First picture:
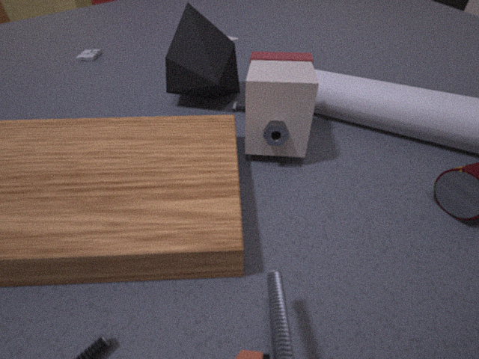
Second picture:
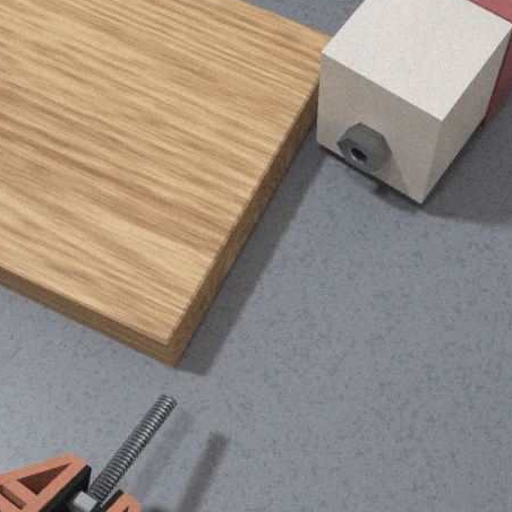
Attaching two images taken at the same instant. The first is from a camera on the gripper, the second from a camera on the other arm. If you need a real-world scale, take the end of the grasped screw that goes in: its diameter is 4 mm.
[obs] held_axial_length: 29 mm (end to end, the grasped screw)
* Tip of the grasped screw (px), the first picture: (274, 275)
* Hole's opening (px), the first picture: (275, 136)
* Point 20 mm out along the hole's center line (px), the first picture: (275, 161)
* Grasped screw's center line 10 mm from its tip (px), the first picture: (278, 309)
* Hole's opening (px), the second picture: (358, 156)
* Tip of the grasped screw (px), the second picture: (169, 399)
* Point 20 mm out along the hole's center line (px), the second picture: (309, 219)
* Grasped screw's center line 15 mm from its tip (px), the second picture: (125, 456)
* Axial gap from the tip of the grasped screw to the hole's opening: 70.0 mm
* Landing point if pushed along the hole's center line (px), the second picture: (358, 156)
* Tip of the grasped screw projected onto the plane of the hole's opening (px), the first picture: (275, 136)
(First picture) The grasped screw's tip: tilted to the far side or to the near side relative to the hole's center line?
Far side
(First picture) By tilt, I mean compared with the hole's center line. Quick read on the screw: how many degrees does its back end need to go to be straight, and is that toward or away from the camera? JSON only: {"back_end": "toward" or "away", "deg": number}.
{"back_end": "away", "deg": 14.6}
